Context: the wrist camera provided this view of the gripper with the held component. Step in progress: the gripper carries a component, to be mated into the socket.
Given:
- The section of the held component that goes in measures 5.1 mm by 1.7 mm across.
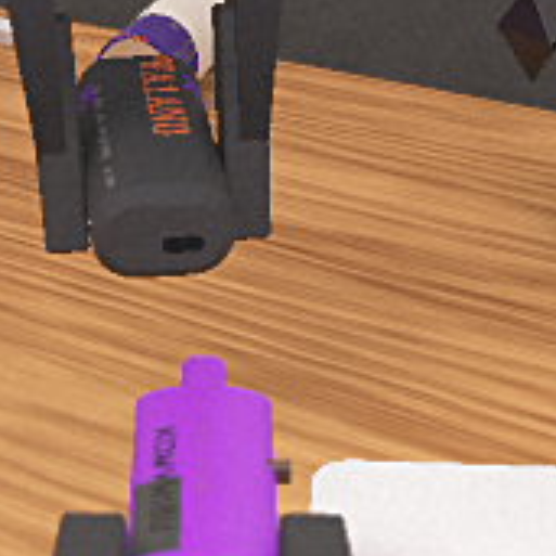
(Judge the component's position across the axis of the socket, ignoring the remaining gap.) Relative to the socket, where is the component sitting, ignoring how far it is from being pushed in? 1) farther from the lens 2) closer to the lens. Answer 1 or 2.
2
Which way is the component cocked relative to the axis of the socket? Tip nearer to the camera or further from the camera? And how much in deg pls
0°
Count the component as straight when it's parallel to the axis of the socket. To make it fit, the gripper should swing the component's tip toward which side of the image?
Left
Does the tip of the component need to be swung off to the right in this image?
No.
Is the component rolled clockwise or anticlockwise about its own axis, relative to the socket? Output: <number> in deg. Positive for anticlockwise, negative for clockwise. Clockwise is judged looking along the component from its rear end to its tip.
0
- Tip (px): [203, 361]
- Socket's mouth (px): [183, 244]
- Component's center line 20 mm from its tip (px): [203, 470]
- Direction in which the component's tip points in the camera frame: [0.01, -0.71, 0.70]
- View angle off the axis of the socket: 29°
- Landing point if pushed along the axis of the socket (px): [177, 234]
